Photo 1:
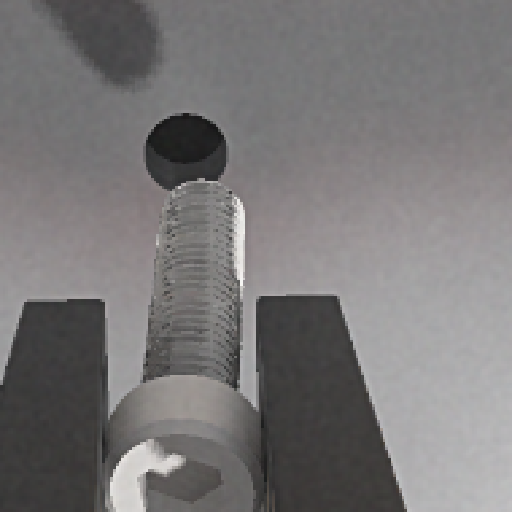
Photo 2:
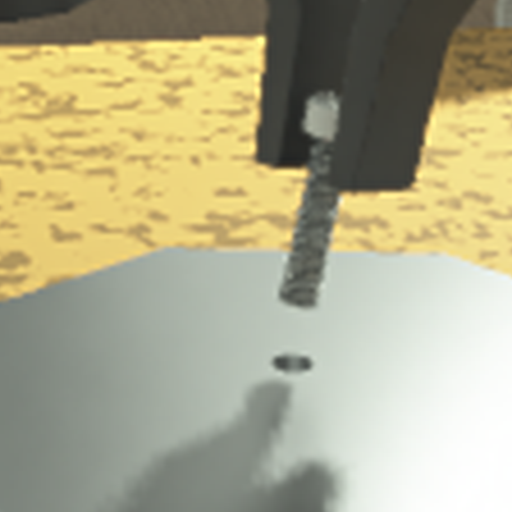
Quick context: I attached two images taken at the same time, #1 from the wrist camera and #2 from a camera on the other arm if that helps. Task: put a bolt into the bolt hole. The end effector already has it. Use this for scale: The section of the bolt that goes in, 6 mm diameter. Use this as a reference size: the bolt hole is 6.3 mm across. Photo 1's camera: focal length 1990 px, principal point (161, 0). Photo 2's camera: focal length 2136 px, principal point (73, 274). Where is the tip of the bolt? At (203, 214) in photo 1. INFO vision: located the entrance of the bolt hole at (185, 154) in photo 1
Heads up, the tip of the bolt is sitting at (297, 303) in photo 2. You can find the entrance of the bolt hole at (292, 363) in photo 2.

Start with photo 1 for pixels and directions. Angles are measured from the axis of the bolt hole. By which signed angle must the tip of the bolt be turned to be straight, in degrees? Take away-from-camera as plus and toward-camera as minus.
+11°

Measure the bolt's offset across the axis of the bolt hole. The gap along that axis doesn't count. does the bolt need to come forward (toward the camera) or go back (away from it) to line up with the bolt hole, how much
forward, 1.6 mm

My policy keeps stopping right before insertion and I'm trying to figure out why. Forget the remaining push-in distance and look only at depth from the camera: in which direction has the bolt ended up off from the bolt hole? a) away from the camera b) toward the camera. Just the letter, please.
a

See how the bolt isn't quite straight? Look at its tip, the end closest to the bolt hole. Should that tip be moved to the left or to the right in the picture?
Left

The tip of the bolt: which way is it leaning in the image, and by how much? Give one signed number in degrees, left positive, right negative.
-4°

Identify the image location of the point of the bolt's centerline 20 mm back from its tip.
(190, 385)

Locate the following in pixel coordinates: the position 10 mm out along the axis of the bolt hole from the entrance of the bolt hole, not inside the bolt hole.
(187, 199)

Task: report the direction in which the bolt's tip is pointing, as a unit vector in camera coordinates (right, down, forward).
[0.06, -0.42, 0.90]

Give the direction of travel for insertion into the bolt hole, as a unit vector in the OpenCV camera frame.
[0.00, -0.24, 0.97]

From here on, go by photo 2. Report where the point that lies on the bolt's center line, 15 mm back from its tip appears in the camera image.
(319, 204)

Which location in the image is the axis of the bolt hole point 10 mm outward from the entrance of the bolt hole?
(295, 299)

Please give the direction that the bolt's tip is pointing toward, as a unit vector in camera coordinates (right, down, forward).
[-0.18, 0.94, 0.29]

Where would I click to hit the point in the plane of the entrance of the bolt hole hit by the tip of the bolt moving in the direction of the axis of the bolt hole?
(294, 358)

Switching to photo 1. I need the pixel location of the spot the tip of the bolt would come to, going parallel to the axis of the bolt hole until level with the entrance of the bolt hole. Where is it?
(200, 173)

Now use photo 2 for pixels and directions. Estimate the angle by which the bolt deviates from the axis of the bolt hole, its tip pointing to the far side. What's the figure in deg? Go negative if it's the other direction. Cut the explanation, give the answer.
-6

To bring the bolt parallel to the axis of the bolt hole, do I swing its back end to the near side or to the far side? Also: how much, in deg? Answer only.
6 degrees to the near side
